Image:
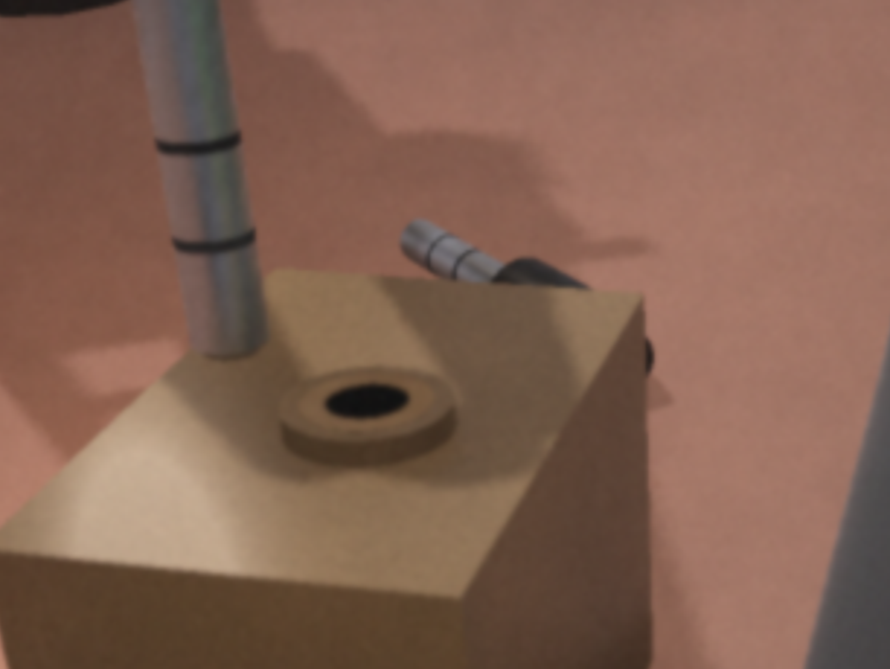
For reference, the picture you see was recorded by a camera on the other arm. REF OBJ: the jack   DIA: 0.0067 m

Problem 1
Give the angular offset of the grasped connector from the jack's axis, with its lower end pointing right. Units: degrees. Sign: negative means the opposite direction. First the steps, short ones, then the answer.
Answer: Lower end at [232, 351]
20 mm back along its center line: [191, 97]
If it were straight, that would be at [194, 100]
The difference has a component of 2.4 px left
At about 13.77 px/mm, that's 2.4 / 13.77 = 0.2 mm
Its rear end leans asin(0.2 / 20) = 1° that way, so its lower end points right
Answer: 1
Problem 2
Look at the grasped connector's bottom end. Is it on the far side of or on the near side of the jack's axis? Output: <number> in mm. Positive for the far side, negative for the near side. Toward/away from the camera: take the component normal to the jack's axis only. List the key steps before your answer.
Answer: Lower end at [232, 351], jack at [367, 401]
Gap along the axis ≈ 1.9 mm
Pushed straight in, it lands at [235, 373]
Its miss has a component of 41.8 px to the far side
Scale that way ≈ 5.21 px/mm
Offset = 41.8 / 5.21 = 8.0 mm
Answer: 8.0
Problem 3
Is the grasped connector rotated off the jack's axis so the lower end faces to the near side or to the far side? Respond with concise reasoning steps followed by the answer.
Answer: Lower end at [232, 351]
20 mm back along its center line: [191, 97]
If it were straight, that would be at [194, 100]
The difference has a component of 3.1 px to the far side
At about 3.8 px/mm, that's 3.1 / 3.8 = 0.8 mm
Its rear end leans asin(0.8 / 20) = 2° that way, so its lower end points to the near side
Answer: Near side
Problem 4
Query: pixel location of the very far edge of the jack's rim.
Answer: [363, 384]
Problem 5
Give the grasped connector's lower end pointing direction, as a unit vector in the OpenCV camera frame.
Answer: [0.04, 0.86, 0.51]
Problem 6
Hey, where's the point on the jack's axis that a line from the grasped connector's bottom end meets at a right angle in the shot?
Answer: [364, 378]
